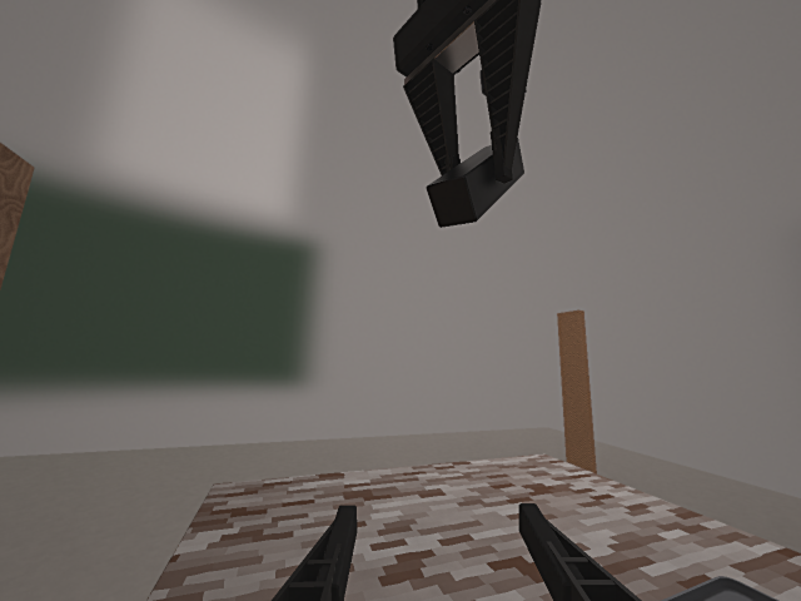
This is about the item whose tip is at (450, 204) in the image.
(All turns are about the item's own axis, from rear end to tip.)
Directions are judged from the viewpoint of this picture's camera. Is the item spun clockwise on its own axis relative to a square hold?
Yes
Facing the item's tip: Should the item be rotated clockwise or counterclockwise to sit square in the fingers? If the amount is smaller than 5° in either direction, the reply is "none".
Counterclockwise
